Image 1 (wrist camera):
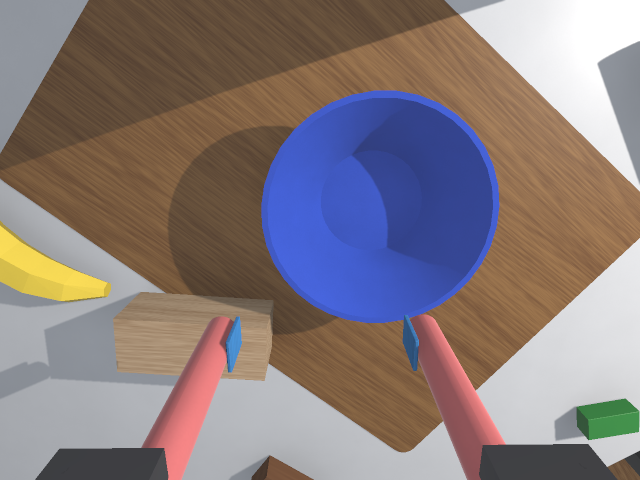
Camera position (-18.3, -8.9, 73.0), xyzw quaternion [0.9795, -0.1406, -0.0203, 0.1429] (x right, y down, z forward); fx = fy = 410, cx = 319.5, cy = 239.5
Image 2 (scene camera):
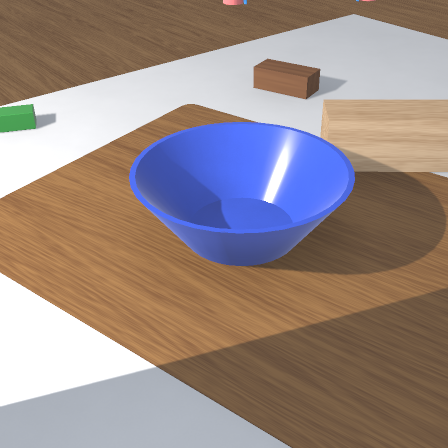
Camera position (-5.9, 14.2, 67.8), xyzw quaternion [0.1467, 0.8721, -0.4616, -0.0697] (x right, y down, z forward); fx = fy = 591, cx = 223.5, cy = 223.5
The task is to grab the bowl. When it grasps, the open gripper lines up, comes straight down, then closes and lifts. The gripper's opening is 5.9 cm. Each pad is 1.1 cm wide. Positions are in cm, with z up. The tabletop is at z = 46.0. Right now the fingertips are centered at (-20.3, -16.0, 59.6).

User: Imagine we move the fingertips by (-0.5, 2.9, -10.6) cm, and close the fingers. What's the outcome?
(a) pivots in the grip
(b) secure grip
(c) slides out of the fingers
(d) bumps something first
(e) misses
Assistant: a
